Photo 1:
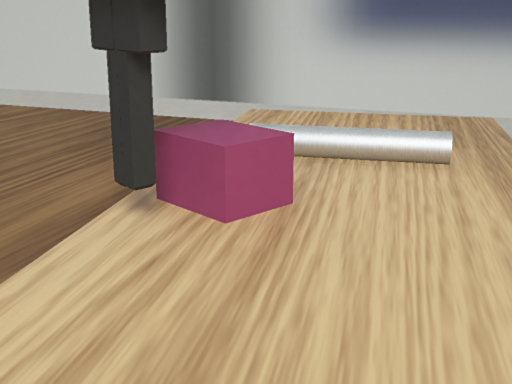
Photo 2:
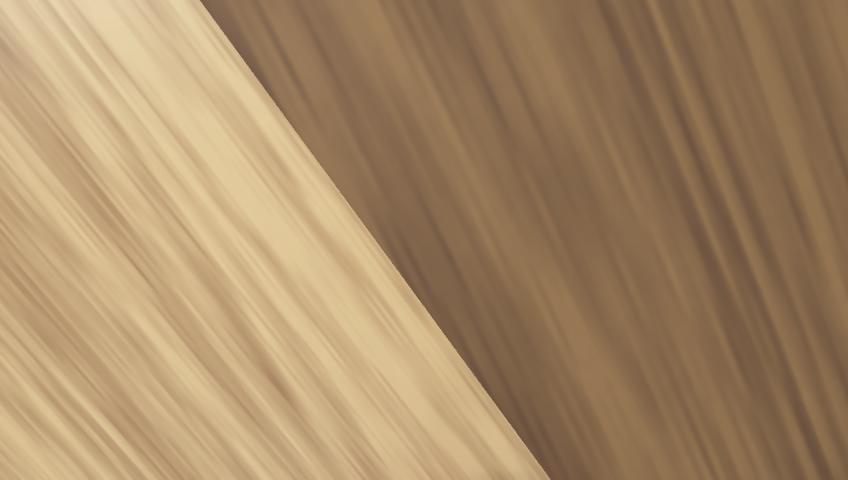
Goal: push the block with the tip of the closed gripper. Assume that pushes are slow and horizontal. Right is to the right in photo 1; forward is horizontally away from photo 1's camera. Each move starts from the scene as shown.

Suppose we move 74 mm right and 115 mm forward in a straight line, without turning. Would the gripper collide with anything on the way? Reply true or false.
true

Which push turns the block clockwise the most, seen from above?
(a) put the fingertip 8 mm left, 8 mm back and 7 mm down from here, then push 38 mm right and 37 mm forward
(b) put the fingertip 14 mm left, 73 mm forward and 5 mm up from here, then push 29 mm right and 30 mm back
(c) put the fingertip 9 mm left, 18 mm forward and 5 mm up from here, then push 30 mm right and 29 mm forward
(c)

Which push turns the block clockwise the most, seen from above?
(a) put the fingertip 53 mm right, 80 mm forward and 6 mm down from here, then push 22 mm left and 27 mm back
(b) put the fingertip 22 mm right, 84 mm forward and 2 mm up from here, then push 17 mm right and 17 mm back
(b)

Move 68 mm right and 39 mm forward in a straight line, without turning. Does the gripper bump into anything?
Yes.

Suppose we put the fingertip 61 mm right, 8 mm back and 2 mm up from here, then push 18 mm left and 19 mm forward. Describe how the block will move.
It slides, and turns clockwise by about 10° (seen from above).

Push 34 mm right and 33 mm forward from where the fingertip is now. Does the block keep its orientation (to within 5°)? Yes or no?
Yes
